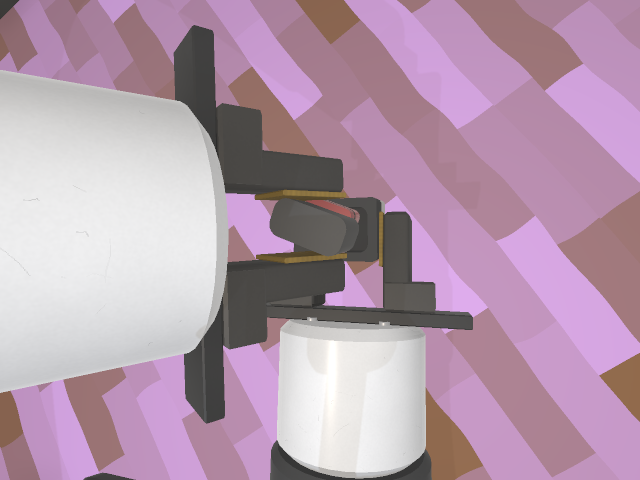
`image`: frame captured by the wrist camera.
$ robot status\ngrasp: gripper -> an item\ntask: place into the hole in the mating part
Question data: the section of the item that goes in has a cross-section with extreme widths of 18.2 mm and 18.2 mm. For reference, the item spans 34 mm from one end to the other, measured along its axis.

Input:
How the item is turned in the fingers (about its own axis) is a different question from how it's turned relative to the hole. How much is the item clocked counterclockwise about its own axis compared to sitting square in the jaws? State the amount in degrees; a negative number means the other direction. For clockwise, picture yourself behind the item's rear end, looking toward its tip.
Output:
-21

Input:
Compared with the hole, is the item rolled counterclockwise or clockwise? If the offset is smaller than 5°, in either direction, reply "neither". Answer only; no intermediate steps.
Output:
clockwise

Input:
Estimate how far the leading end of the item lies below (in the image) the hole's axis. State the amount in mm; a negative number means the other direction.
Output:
-1.9

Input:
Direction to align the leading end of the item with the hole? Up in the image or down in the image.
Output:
down

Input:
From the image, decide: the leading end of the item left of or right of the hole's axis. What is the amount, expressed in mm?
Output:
0.7 mm left

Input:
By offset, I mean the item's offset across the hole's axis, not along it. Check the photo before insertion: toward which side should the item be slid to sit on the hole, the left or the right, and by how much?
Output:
The right, 0.7 mm

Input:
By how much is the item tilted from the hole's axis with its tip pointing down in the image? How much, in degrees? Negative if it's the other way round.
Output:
0
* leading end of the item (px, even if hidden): (334, 226)
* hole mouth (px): (345, 229)
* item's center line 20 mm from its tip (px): (319, 226)
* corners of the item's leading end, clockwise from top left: (322, 199), (360, 213), (346, 253), (308, 238)
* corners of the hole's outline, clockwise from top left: (323, 208), (367, 206), (368, 252), (324, 252)
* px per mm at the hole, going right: 2.2
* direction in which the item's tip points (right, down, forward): [0.30, -0.04, 0.95]

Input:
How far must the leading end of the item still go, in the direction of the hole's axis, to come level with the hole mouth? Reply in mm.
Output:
Unclear when looking along the axis: probably 11 to 29 mm. A side view would settle it.
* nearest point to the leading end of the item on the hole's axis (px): (335, 230)
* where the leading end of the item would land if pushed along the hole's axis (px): (343, 225)
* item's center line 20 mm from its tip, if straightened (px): (319, 226)
